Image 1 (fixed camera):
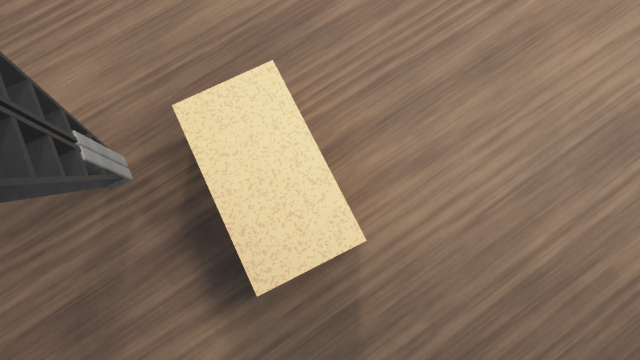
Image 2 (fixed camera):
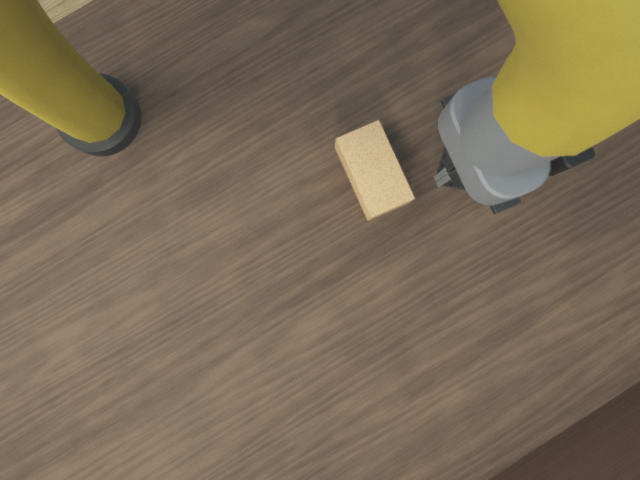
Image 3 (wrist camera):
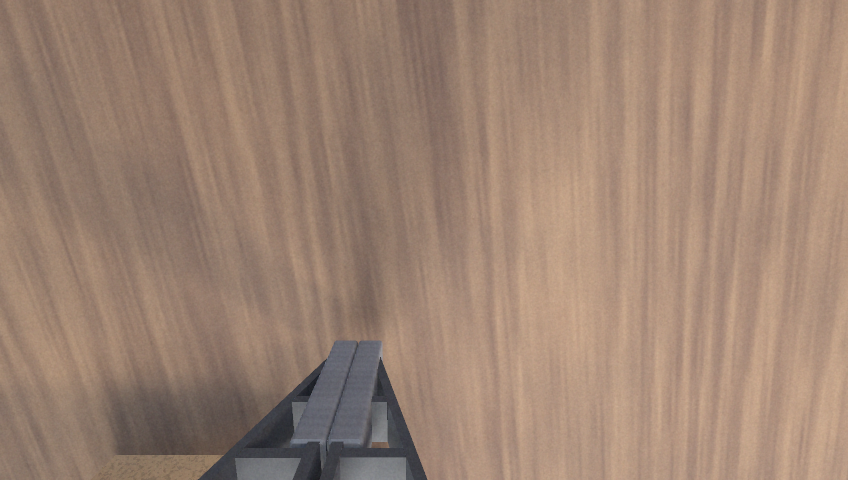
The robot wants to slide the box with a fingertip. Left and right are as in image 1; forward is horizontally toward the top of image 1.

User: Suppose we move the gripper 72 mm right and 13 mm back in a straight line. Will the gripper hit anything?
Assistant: Yes.
